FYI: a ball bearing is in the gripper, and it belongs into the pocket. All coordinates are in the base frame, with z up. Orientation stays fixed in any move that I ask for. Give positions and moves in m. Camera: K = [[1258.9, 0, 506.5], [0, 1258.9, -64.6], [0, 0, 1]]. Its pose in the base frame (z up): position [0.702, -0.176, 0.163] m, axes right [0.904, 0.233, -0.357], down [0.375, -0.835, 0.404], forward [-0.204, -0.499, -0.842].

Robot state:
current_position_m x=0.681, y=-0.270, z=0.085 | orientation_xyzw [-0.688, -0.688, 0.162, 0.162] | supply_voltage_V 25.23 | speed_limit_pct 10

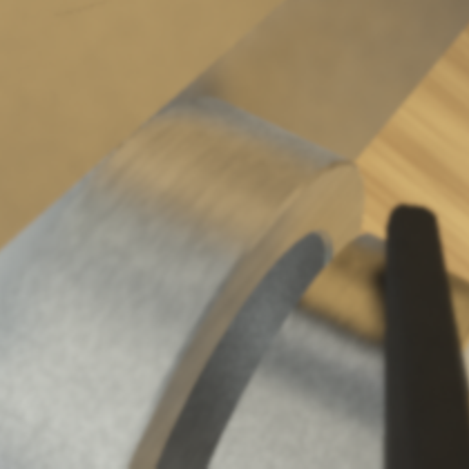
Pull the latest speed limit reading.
10%
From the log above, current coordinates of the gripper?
x=0.681, y=-0.270, z=0.085
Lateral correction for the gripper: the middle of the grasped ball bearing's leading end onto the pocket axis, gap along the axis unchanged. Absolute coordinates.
x=0.681, y=-0.277, z=0.082
